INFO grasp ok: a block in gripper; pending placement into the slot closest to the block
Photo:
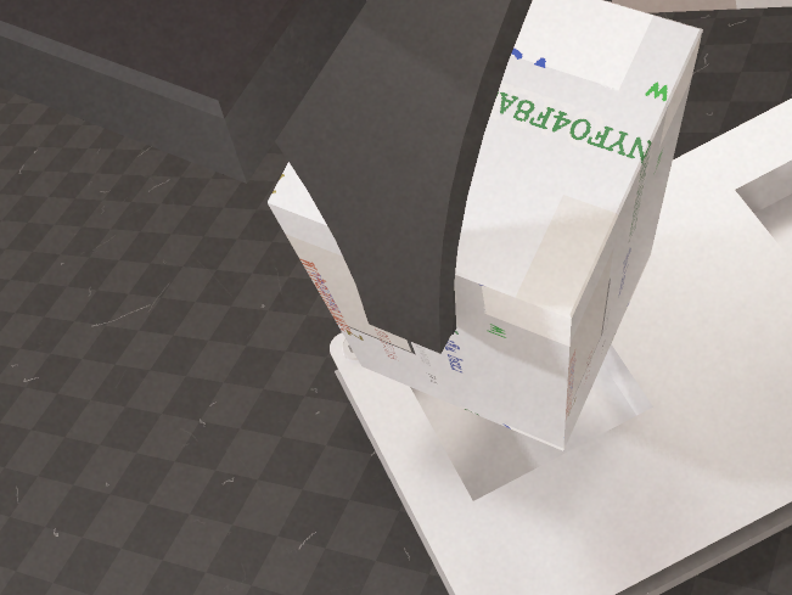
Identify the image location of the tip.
(505, 312)
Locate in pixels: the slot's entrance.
(514, 373)
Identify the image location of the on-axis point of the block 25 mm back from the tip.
(498, 255)
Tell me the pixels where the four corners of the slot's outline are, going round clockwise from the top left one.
(385, 343), (552, 256), (653, 406), (473, 501)
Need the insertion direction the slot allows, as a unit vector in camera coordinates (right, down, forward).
[0.19, 0.38, 0.91]
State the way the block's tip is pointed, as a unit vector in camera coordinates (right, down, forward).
[0.16, 0.27, 0.95]
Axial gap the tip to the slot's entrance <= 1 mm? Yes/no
no
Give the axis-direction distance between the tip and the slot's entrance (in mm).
28
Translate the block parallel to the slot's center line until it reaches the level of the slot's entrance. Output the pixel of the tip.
(515, 374)
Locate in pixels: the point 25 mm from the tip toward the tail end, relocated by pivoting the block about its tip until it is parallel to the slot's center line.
(493, 238)
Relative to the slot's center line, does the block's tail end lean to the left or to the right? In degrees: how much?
0.8° right
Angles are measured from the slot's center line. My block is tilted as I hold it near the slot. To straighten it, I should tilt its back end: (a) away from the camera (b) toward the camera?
a
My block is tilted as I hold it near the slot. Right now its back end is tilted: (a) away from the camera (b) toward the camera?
b
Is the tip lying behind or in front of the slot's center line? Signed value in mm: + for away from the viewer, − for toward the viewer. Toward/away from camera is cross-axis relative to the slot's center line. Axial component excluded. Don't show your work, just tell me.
0
